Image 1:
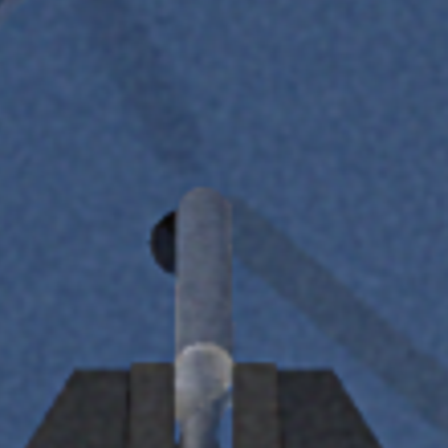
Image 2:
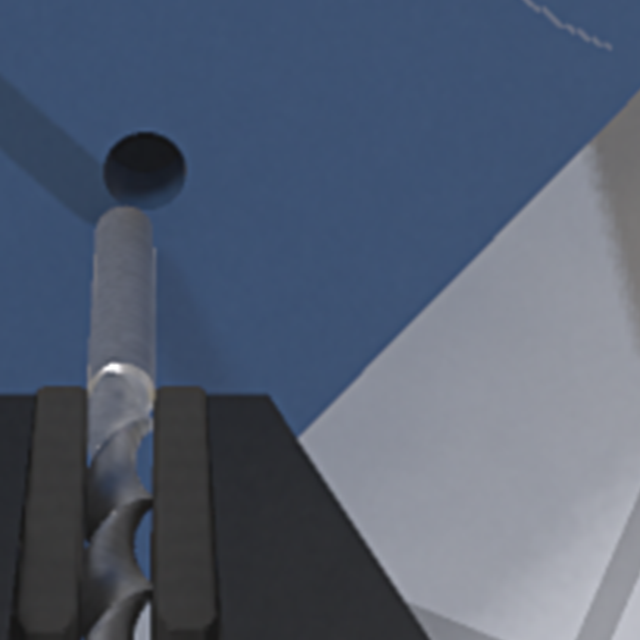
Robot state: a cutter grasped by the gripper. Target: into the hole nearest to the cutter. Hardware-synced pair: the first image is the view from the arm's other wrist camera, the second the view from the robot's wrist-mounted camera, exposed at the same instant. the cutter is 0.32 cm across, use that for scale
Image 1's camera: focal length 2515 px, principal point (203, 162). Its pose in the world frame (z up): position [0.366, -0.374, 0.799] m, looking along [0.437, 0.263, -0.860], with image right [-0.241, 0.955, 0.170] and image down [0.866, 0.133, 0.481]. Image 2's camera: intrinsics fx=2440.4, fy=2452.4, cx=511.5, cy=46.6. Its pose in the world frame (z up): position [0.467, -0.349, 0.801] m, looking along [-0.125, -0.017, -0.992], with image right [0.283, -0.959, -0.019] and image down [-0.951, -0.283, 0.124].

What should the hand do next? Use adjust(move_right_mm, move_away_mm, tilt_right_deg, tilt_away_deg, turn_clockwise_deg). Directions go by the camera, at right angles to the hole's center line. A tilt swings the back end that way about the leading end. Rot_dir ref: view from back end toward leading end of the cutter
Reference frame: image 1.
adjust(-1.0, 2.9, 0, -1, 0)
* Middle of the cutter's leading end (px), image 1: (204, 209)
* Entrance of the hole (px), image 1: (187, 243)
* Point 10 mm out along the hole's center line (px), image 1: (186, 309)
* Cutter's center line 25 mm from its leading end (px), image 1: (204, 393)
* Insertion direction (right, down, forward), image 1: [0.00, -0.35, 0.94]
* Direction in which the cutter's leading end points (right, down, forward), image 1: [0.00, -0.36, 0.93]
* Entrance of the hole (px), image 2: (144, 171)
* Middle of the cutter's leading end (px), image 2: (124, 231)
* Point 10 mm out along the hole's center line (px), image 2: (144, 234)
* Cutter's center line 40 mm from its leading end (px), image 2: (116, 575)
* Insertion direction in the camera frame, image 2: [-0.14, -0.28, 0.95]
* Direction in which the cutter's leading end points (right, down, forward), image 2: [-0.14, -0.27, 0.95]
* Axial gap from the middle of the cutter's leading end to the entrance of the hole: 2 mm
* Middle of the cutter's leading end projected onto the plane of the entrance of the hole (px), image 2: (124, 220)
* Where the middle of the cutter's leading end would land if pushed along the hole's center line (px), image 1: (204, 199)
